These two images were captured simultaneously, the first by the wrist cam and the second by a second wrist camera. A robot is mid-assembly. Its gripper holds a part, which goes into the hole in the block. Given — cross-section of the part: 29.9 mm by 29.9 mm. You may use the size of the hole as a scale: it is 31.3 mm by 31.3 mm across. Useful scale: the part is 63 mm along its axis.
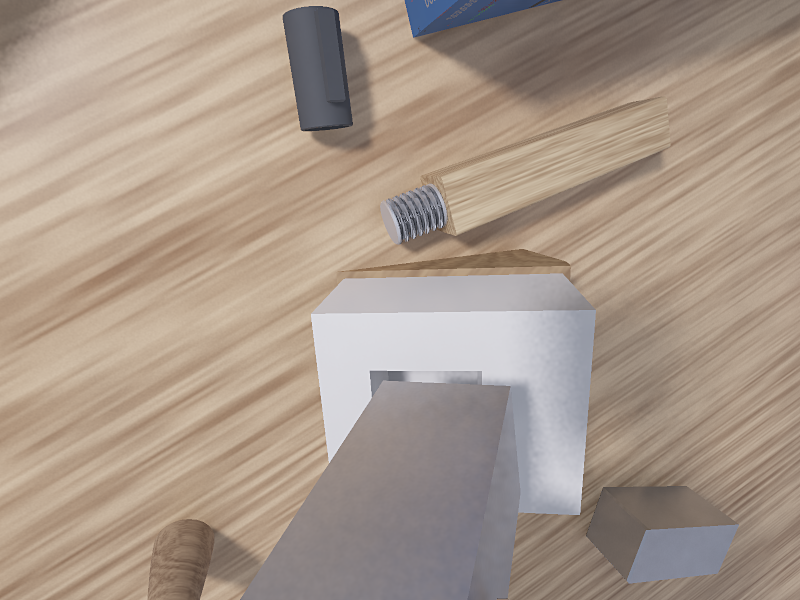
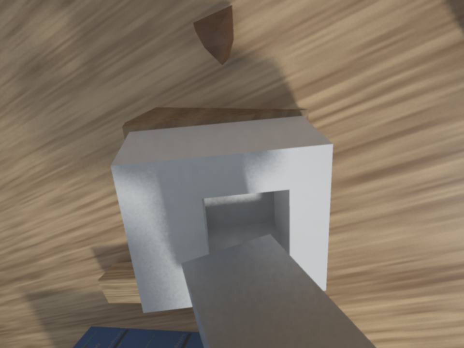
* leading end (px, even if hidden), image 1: (452, 433)
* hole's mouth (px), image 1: (427, 420)
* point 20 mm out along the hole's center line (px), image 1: (421, 465)
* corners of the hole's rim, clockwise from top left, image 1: (369, 370), (482, 371), (482, 467), (377, 464)
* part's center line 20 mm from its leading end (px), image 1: (430, 498)
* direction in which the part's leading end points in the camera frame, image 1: [0.33, -0.39, 0.86]
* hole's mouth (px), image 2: (248, 231)
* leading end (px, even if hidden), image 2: (234, 285)
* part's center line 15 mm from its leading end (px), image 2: (249, 313)
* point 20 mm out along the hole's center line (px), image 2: (256, 265)
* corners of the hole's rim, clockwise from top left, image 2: (201, 198), (289, 189), (289, 260), (210, 270)
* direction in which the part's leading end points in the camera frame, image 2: [-0.30, -0.27, 0.91]
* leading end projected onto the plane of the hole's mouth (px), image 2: (229, 252)
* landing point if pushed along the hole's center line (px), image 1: (453, 395)

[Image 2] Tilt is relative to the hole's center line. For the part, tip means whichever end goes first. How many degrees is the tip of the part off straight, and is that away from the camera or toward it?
5°, away from the camera

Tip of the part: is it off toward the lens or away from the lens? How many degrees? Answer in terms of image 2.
Away from the lens, 5°

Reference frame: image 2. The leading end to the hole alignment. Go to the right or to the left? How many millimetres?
right, 8.5 mm

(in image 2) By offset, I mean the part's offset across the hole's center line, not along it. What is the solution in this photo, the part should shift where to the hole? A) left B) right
B

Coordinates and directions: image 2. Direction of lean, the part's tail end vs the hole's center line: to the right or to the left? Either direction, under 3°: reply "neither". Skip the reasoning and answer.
right

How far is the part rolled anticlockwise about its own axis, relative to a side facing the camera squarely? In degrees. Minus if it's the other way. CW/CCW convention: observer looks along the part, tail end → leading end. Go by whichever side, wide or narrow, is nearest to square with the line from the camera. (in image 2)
-14

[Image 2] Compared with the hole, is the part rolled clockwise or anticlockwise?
anticlockwise

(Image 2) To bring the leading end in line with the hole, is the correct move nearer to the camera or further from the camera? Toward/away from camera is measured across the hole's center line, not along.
nearer

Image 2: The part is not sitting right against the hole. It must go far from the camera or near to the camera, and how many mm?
Near to the camera, by 7.4 mm.

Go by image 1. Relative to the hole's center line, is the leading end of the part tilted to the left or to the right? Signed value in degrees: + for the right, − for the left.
+12
